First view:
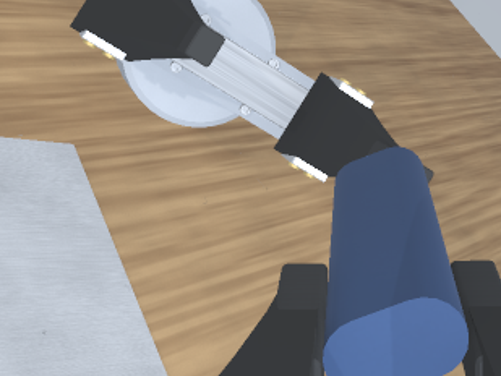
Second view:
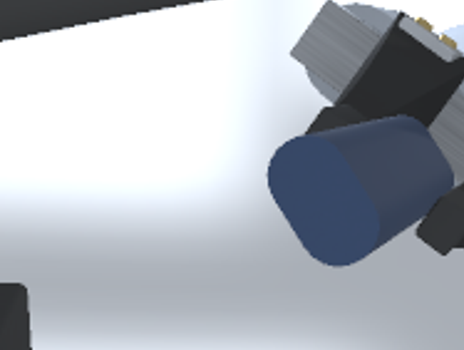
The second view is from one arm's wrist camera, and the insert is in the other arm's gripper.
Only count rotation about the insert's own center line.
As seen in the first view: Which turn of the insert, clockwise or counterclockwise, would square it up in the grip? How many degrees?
21° clockwise

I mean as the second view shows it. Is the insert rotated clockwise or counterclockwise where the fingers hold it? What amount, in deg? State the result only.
21° clockwise

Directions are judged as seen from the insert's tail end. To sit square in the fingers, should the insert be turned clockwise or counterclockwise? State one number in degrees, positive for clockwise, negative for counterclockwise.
21

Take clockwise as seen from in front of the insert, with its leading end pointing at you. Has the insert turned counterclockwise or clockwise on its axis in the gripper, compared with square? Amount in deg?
21° clockwise

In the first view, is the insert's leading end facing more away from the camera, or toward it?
Away
